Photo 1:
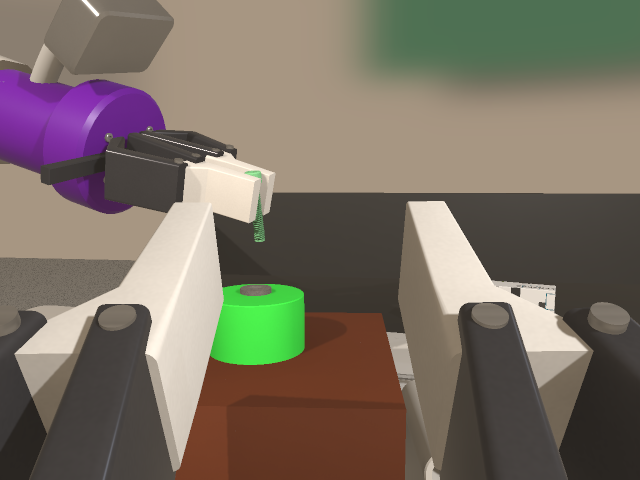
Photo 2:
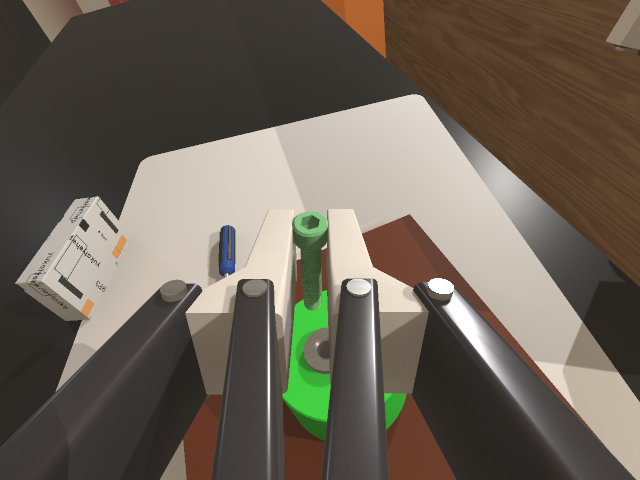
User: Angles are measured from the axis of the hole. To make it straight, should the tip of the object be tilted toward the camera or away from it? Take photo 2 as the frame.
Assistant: The tip should be tilted 3.4° toward the camera.
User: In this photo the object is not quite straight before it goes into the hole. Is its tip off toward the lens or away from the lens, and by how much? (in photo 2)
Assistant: Away from the lens, 3.4°
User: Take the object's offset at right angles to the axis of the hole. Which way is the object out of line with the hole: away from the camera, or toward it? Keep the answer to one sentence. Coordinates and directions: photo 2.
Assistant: It is out of line away from the camera.
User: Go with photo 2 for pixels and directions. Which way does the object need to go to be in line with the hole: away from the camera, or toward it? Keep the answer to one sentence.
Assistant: It needs to go toward the camera.
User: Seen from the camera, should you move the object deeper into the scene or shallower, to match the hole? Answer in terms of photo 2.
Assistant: Shallower
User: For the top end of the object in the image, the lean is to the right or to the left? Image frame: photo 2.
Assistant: right
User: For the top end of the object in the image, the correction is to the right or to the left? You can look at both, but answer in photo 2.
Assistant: left
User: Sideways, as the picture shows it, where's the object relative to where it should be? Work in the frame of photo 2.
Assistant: Too far right
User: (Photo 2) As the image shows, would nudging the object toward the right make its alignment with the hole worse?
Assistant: Yes
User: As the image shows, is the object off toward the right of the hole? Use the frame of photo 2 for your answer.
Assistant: Yes
